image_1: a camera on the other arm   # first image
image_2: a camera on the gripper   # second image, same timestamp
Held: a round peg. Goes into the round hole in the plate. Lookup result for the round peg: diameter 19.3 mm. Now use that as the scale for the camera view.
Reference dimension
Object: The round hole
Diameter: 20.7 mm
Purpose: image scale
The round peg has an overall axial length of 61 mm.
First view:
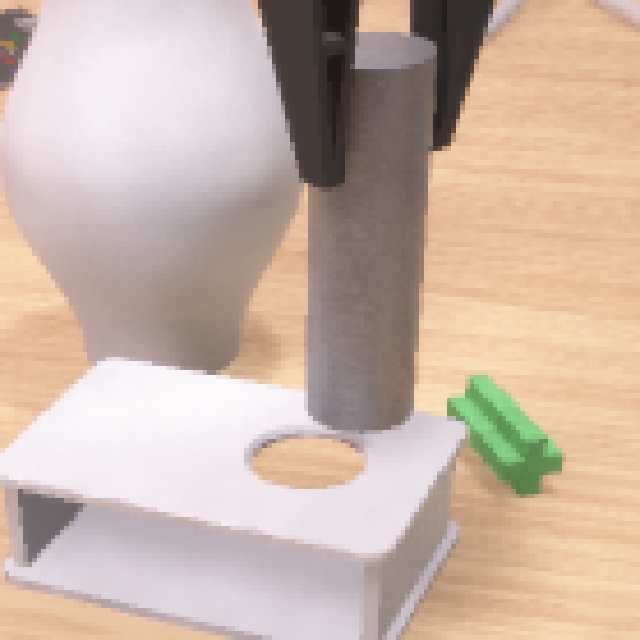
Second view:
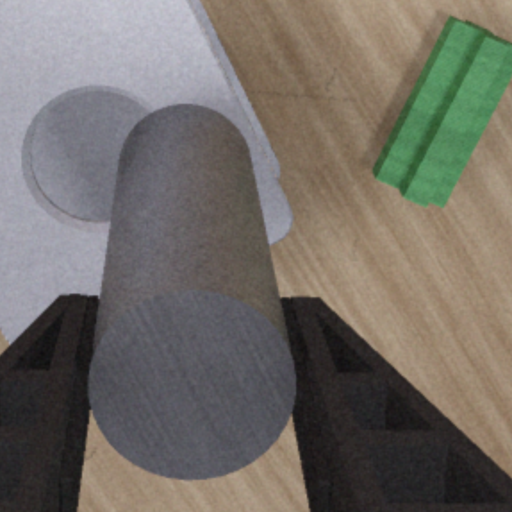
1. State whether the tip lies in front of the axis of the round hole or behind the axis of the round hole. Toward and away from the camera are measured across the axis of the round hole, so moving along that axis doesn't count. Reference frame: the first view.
behind

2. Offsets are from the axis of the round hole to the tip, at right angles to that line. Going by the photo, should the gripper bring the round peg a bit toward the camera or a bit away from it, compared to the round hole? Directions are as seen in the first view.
A bit toward the camera, 9.2 mm.

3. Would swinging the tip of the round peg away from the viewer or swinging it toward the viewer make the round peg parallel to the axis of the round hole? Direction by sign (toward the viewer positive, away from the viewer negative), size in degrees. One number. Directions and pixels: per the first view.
0

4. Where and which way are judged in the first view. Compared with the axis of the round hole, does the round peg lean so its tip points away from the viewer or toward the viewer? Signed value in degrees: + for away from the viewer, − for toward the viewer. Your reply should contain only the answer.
0
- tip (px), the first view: (359, 406)
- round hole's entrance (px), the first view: (308, 455)
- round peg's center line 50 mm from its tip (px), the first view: (371, 121)
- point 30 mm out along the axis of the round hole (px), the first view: (311, 295)
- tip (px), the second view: (185, 168)
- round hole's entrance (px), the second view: (98, 160)
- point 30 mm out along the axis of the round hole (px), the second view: (83, 239)
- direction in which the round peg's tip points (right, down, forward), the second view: [-0.01, -0.22, 0.98]
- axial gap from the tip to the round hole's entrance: 4.8 mm
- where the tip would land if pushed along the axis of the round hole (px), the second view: (184, 157)
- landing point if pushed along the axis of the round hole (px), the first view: (358, 430)
